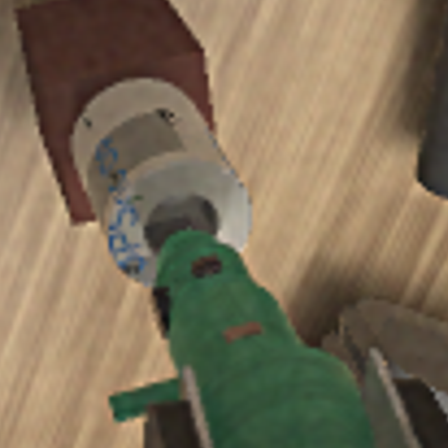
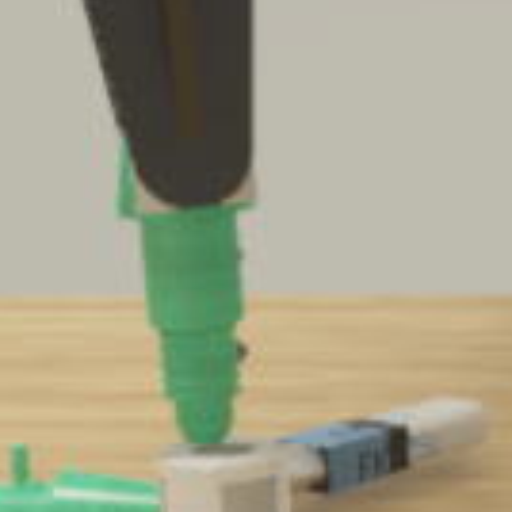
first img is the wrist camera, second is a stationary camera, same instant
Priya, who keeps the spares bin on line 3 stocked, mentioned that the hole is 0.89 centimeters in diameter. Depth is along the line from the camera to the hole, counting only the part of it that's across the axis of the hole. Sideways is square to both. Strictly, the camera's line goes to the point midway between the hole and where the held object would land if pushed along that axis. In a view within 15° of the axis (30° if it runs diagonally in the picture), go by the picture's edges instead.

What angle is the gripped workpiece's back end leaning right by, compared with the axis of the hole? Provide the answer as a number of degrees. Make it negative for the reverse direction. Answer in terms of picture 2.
-2
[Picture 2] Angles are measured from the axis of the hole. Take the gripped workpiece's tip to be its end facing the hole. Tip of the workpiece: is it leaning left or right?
Right.
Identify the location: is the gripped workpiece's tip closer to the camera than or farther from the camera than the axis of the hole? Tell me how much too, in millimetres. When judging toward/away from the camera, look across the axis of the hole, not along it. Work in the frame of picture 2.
0 mm
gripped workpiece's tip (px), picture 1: x=184, y=249
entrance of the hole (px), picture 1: x=181, y=228
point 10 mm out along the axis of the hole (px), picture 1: x=205, y=274
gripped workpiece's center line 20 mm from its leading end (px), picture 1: x=236, y=355
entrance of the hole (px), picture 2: x=222, y=449
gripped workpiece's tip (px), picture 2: x=206, y=440
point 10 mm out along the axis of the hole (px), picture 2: x=218, y=374
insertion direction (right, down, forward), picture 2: [0.03, 0.99, 0.16]
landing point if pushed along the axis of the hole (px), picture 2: x=207, y=450
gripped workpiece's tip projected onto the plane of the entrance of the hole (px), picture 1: x=181, y=243
